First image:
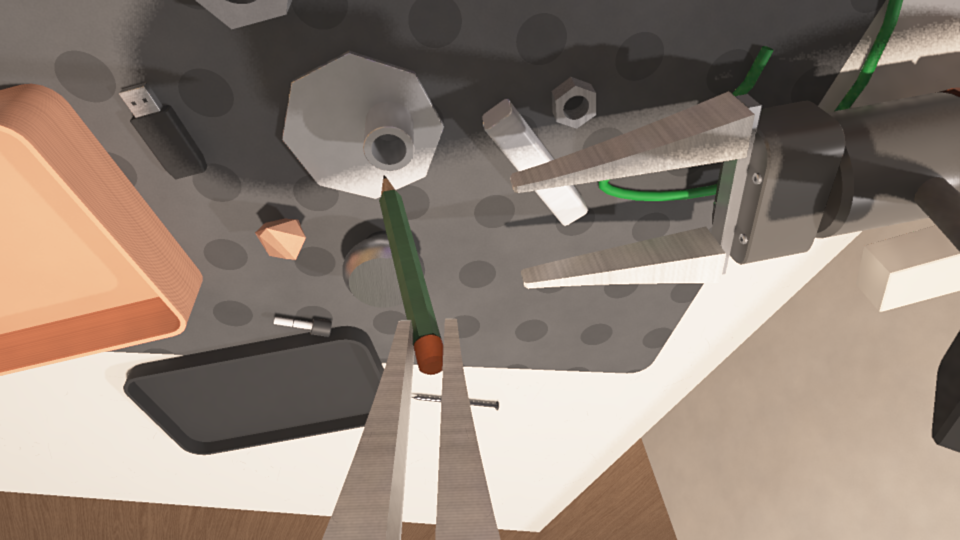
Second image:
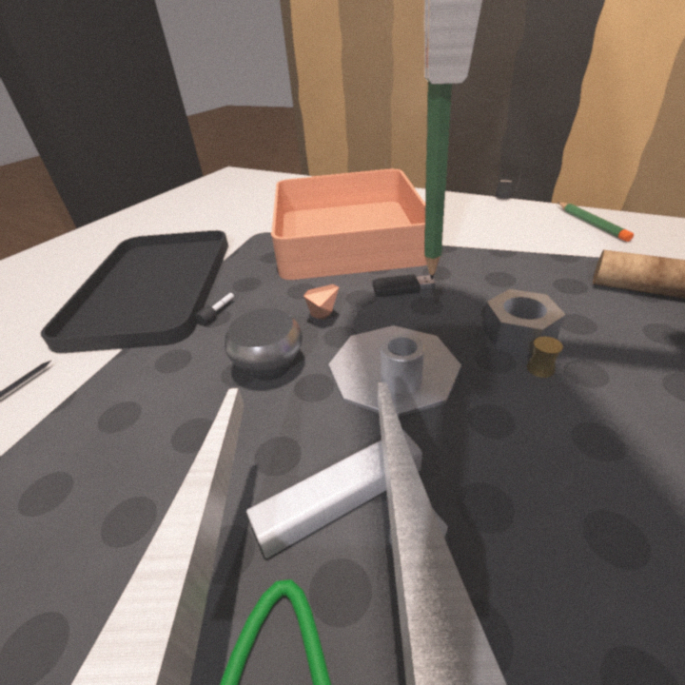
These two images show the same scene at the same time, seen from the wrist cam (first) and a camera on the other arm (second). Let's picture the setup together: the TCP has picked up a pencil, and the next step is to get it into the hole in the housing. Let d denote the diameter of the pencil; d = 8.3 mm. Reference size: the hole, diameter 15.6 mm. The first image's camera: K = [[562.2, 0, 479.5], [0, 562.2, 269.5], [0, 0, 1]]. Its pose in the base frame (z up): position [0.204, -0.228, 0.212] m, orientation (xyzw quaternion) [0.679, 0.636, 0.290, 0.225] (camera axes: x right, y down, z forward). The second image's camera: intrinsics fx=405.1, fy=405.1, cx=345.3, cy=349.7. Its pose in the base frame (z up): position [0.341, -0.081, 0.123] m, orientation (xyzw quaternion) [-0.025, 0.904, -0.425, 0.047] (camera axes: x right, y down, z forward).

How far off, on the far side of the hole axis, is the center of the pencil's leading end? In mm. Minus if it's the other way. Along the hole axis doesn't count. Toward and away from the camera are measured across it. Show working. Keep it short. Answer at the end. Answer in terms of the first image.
The first image: leading end at (384, 175), hole at (389, 149)
The second image: leading end at (431, 279), hole at (402, 346)
Let g be the gap along the axis, d the offset away from the first image's camera, and s the offset to the right in the first image
s ≈ -1.6 mm
In the first image it looks 9.8 mm out along the axis: 0.51 g + 0.86 d + 0.01 s = 9.8
In the second image it looks 31.2 mm out along the axis: 0.78 g + 0.07 d - 0.63 s = 31.2
Solving: g = 39.8 mm, d = -12.2 mm
Answer: -12.2
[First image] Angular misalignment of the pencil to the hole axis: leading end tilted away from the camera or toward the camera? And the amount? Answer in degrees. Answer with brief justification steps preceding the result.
Leading end at (384, 175)
50 mm back along its center line: (407, 265)
If it were straight, that would be at (381, 263)
The difference has a component of 2.9 px away from the camera
At about 2.34 px/mm, that's 2.9 / 2.34 = 1.2 mm
Its tail end leans asin(1.2 / 50) = 1° that way, so its leading end points toward the camera
Answer: toward, 1°
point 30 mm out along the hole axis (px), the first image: (388, 187)
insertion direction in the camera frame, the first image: [-0.11, -0.67, 0.73]
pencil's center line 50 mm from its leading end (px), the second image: (436, 171)
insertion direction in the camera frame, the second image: [0.06, 0.77, 0.63]
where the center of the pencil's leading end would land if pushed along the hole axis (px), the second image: (426, 346)
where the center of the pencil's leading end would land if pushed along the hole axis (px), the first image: (385, 124)
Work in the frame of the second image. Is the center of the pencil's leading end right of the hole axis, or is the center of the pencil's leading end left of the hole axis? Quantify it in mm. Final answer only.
right, 12.3 mm
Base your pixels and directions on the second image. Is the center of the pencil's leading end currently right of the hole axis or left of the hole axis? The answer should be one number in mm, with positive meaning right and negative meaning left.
12.3
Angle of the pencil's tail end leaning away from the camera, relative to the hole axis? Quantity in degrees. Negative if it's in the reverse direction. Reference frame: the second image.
-9
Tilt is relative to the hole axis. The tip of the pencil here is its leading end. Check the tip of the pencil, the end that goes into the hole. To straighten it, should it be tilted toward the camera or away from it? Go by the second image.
Toward the camera
